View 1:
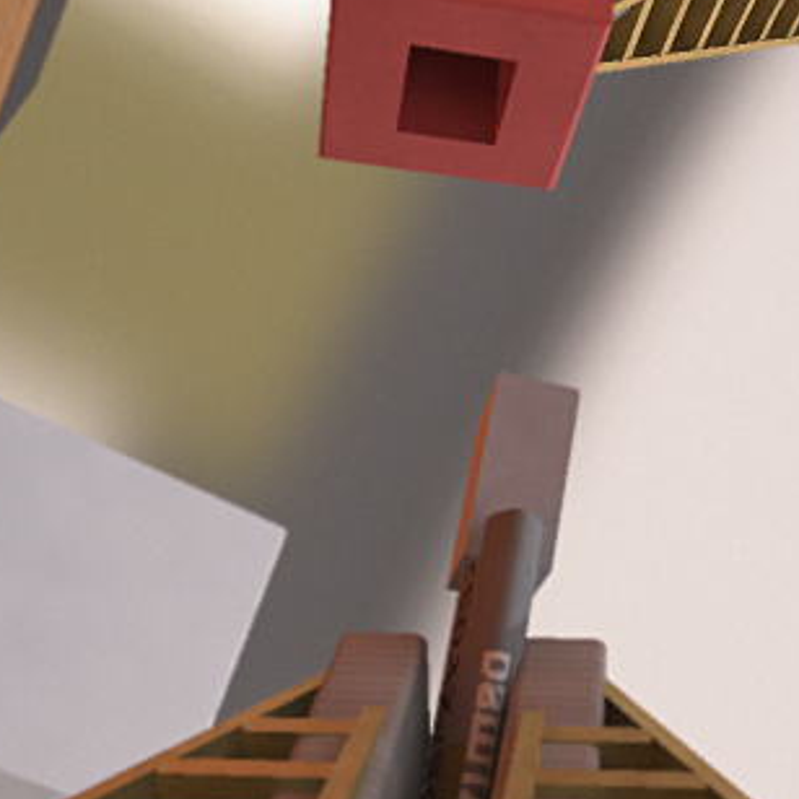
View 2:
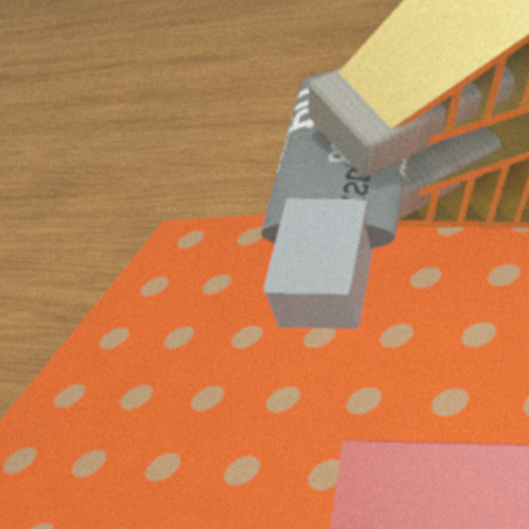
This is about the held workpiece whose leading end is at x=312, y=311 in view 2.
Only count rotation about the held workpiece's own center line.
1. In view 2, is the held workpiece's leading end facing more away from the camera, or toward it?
Toward
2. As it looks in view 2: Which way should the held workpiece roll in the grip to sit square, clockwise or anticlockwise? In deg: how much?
Clockwise, 14°
